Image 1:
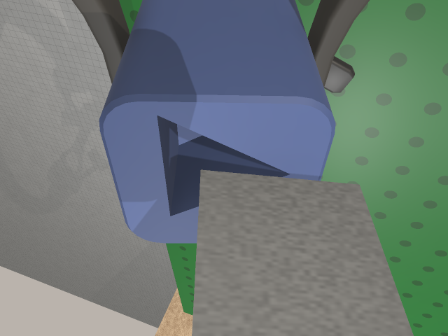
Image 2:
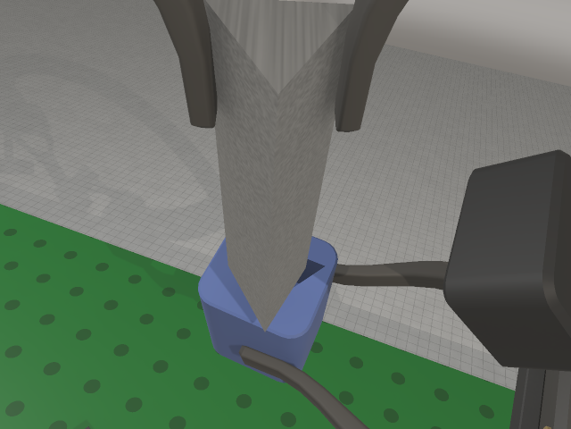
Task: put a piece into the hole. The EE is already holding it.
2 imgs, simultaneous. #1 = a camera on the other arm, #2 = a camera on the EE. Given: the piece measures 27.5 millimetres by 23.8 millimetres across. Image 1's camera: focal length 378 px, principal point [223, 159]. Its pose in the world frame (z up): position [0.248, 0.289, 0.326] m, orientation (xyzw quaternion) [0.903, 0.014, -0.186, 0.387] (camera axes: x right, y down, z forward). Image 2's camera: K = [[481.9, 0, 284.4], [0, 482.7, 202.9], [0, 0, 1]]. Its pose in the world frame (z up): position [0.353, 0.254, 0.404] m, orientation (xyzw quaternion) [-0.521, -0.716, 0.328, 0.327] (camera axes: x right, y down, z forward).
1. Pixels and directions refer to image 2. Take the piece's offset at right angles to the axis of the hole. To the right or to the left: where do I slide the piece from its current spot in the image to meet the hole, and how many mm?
To the right, 5.3 mm

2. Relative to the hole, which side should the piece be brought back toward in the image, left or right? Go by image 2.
Right

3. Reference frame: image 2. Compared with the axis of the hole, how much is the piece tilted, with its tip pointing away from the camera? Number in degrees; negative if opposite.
1

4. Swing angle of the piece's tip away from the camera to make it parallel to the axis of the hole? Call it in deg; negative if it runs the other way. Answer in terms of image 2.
-1

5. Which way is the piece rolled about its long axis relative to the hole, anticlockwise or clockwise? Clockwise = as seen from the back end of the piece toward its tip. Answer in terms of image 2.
anticlockwise

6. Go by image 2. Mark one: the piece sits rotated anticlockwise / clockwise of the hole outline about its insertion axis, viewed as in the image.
anticlockwise

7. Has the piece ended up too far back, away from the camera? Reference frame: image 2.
No

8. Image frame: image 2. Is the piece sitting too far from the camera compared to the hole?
No

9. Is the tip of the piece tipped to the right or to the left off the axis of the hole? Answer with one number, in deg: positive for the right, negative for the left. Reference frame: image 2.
-1

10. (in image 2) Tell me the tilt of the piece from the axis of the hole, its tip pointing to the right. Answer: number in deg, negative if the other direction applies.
-1

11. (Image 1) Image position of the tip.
[271, 206]

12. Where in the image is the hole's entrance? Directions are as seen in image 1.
[206, 173]

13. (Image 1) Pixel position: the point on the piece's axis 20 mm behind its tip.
[284, 314]

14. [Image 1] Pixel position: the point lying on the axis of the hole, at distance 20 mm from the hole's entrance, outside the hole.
[202, 266]

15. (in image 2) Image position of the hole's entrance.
[281, 269]

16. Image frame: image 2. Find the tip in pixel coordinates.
[266, 287]

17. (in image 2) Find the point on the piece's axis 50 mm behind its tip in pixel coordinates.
[270, 206]

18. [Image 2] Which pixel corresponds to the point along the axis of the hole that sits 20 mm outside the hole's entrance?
[283, 242]

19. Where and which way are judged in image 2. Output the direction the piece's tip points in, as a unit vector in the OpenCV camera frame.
[-0.05, 0.56, 0.82]

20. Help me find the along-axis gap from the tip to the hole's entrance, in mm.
7.5 mm

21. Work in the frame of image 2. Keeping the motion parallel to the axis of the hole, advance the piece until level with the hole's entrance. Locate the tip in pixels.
[266, 296]

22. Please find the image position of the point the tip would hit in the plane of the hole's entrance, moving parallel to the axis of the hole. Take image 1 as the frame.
[267, 176]

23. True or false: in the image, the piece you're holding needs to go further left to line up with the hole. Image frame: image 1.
True

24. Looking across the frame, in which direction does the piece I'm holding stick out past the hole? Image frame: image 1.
To the right.
